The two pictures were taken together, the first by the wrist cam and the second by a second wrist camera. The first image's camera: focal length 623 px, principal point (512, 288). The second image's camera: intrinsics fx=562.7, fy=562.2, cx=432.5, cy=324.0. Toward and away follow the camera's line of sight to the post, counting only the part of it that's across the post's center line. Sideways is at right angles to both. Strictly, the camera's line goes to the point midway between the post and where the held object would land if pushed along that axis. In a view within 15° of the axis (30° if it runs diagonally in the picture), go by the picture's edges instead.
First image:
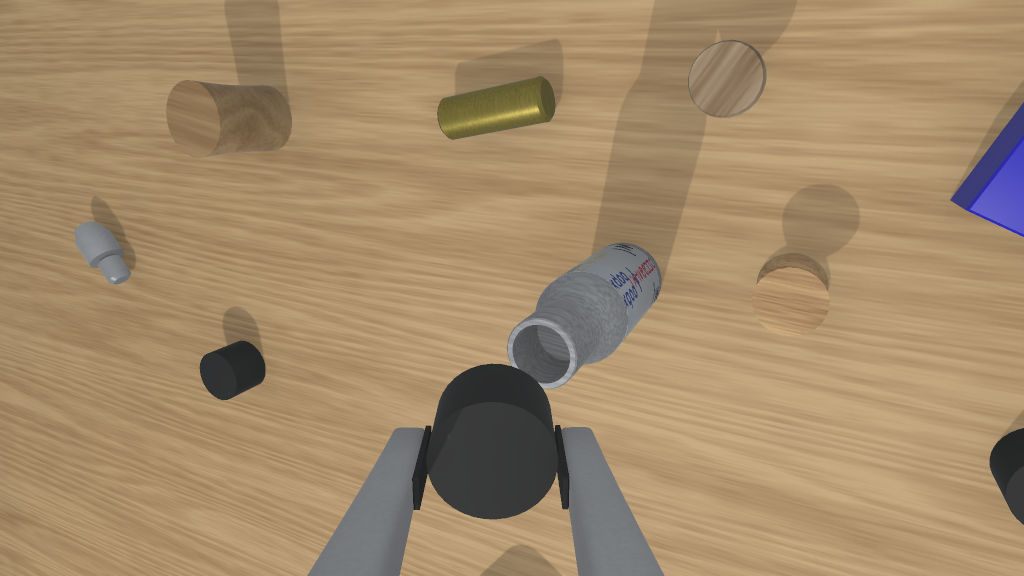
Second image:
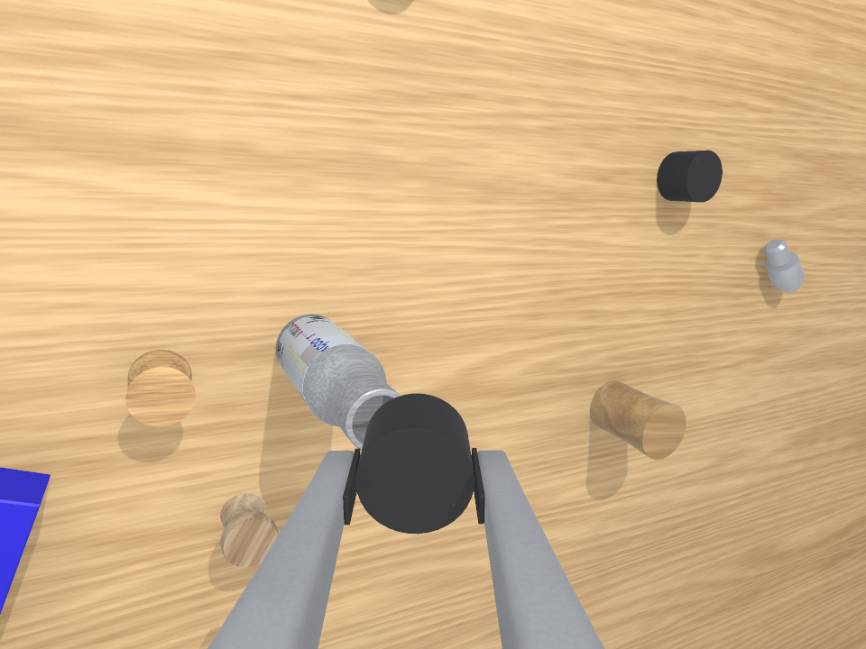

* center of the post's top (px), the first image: (540, 354)
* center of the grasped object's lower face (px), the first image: (494, 416)
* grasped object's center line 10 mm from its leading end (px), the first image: (493, 439)
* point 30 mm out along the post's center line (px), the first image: (484, 405)
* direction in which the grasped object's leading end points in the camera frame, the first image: [-0.01, -0.26, 0.96]
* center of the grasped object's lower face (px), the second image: (416, 440)
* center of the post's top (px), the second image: (378, 421)
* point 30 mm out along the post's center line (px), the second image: (424, 470)
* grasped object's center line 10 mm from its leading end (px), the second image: (416, 462)
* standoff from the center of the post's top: 24.8 mm
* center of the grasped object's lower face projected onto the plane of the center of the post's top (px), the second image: (379, 403)
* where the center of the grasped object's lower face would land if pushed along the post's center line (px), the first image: (538, 373)
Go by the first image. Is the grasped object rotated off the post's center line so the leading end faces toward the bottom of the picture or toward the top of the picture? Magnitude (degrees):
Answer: 18° up
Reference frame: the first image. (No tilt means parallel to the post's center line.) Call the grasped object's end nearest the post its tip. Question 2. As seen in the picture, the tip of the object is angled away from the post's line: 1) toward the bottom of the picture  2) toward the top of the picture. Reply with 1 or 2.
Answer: 2
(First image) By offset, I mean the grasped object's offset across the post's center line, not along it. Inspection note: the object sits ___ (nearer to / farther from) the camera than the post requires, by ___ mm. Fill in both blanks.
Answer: Farther from, 4.1 mm
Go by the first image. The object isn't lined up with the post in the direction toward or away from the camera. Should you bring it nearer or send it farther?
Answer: Nearer
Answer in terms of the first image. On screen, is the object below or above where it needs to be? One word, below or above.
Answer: below
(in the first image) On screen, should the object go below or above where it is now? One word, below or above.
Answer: above
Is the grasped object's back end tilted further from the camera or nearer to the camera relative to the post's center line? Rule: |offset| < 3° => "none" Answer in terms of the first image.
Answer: nearer
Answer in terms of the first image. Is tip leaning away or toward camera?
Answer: away
